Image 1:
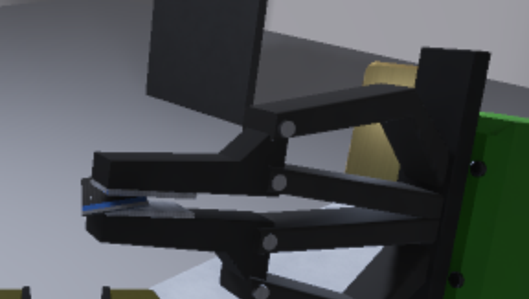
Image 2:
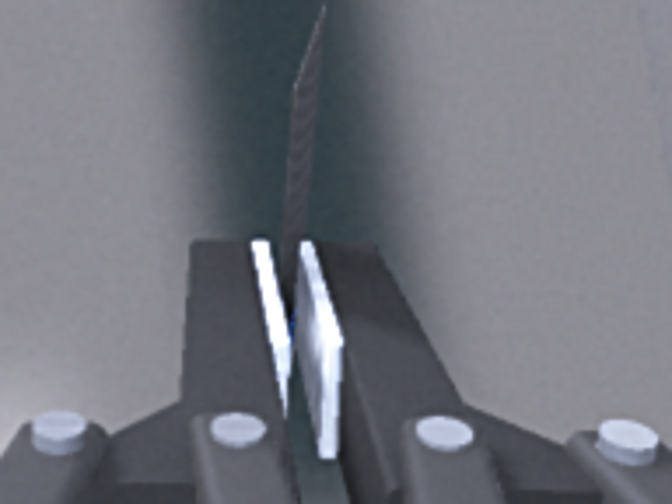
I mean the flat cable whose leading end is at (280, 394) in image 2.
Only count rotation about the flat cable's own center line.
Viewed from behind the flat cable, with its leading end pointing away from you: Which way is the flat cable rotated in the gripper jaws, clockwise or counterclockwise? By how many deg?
16° clockwise

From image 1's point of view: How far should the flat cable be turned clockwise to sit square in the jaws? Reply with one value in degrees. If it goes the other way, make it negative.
16

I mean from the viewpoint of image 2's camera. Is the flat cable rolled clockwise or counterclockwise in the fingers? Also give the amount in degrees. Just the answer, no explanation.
16° clockwise

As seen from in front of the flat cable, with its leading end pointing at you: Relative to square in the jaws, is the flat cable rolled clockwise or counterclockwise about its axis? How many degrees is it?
16° counterclockwise
